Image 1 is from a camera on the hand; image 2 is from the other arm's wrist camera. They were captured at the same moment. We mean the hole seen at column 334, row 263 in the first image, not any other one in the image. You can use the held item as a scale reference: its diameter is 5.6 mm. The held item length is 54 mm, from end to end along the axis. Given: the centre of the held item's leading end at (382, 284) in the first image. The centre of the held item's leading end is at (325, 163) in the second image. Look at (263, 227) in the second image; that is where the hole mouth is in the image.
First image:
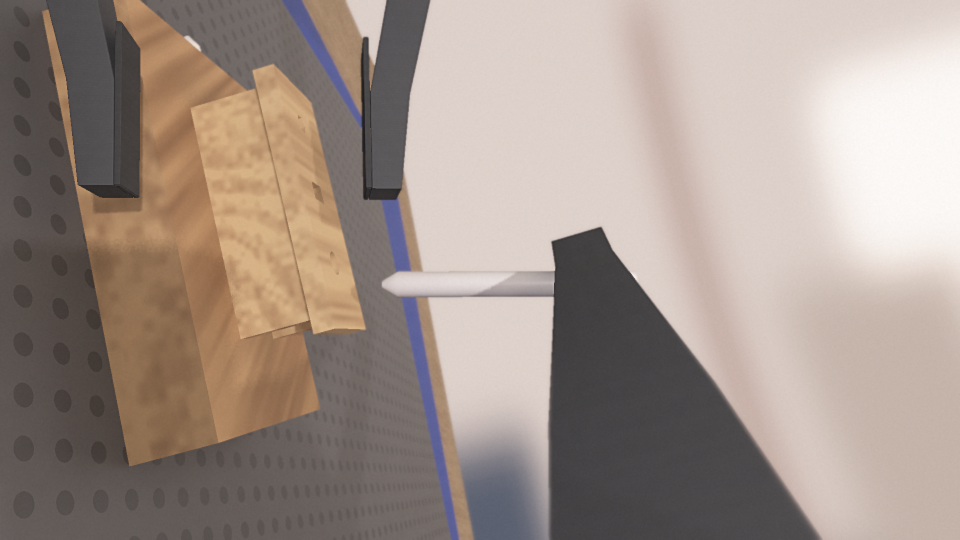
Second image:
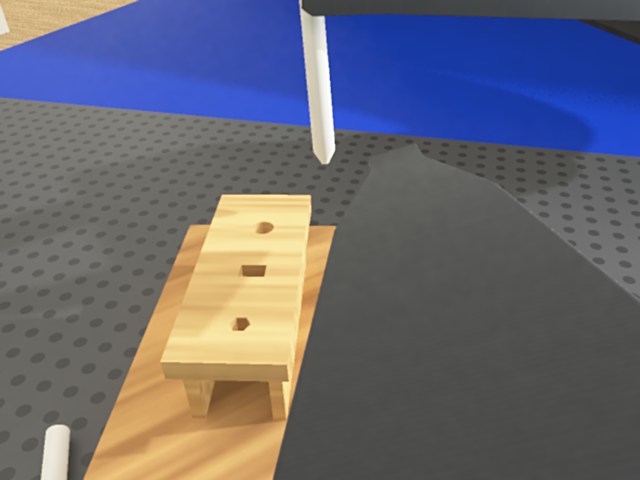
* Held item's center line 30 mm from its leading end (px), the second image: (314, 43)
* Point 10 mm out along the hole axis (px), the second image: (259, 195)
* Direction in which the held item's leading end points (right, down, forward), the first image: [-1.00, 0.00, 0.02]
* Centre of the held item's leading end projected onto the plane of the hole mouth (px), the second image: (326, 206)
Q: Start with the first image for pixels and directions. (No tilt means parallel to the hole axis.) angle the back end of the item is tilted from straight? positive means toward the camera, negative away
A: -2°
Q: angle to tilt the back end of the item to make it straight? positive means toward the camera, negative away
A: +2°
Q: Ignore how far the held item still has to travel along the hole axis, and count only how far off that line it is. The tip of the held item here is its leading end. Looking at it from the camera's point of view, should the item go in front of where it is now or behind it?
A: behind
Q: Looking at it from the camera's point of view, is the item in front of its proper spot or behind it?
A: front
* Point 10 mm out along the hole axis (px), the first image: (373, 252)
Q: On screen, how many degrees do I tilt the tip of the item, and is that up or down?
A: 15°, down
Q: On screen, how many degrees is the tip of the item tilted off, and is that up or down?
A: 15°, up
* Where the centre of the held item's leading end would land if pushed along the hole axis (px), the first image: (322, 301)
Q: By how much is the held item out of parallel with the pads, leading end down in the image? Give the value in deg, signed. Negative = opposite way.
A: -18
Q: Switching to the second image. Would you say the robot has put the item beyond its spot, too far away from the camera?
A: Yes
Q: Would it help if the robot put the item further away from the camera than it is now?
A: No
